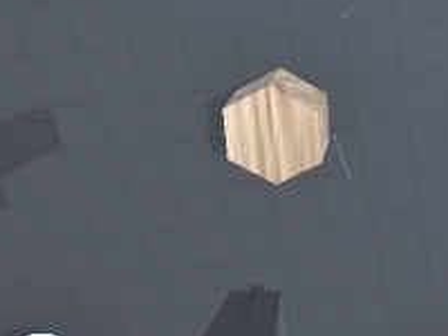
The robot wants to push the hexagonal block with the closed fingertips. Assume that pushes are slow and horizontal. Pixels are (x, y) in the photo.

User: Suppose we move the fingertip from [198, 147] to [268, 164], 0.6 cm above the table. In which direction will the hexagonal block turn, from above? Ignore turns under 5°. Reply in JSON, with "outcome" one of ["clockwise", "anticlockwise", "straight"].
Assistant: {"outcome": "anticlockwise"}

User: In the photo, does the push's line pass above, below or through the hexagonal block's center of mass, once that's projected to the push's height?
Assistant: Below it

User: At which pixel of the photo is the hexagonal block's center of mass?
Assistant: [278, 126]

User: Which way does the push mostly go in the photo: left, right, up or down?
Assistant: right
